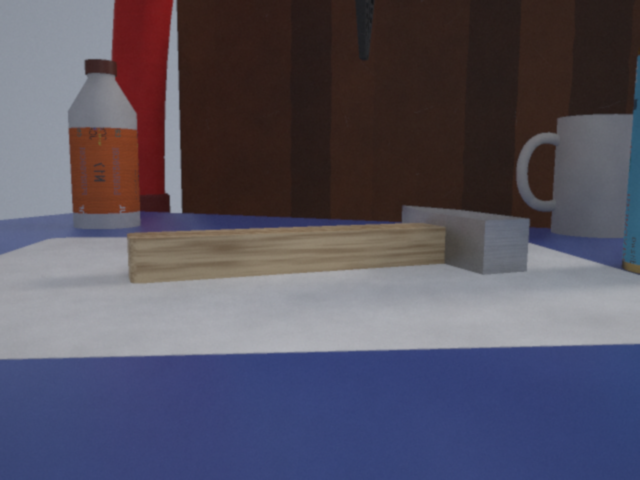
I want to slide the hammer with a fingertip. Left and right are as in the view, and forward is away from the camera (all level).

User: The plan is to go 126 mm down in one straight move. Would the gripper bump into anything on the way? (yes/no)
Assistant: no
